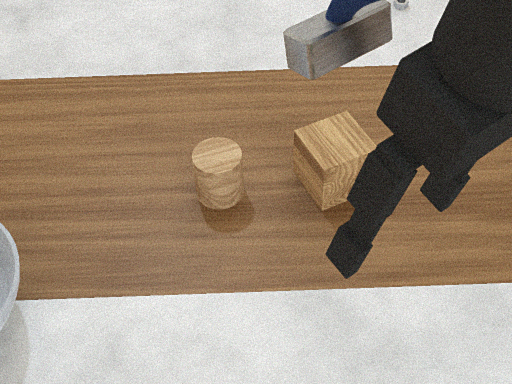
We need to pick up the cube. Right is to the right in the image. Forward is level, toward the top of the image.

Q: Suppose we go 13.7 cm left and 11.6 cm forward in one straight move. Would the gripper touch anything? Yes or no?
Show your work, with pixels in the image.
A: Path of the gripper's tip: [389, 229] to [174, 101]
Height above the table: 10.9 cm to 10.9 cm
Nothing is in the way.
Answer: No
